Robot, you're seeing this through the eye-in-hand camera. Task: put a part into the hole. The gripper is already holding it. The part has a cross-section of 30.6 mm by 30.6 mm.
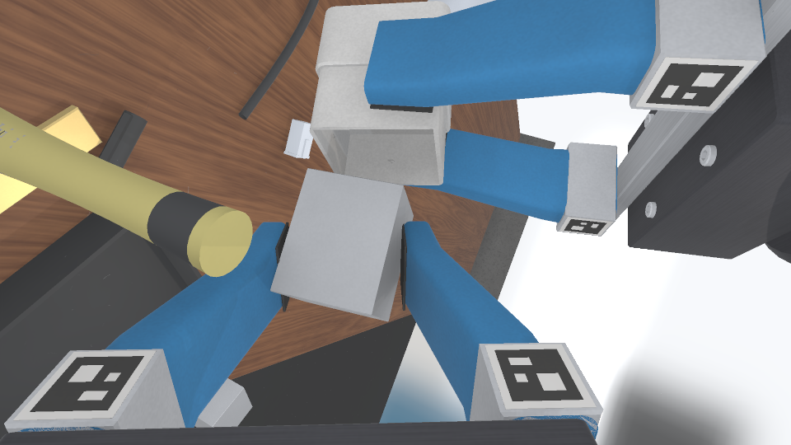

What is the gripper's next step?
Swing the part's tail end 8° right and 7° closer to the camera, pivoting on its leading end. Shift the part 4.2 mm right and 13.2 mm closer to the camera. Then guide it straight in.

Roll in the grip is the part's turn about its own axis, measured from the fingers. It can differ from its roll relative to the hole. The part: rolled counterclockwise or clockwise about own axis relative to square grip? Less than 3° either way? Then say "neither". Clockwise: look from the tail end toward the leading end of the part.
counterclockwise

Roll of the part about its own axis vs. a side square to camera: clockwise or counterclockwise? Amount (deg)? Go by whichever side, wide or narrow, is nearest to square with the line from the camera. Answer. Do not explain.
counterclockwise, 17°
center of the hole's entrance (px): [382, 159]
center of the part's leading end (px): [365, 193]
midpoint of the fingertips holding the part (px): [346, 252]
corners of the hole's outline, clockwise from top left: [312, 129], [433, 129], [439, 183], [343, 182]
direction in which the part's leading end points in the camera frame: [0.23, -0.94, 0.24]

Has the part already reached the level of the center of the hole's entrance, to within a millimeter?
no
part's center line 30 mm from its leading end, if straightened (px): [354, 281]
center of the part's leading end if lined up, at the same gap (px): [380, 177]
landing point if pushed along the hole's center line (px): [367, 176]
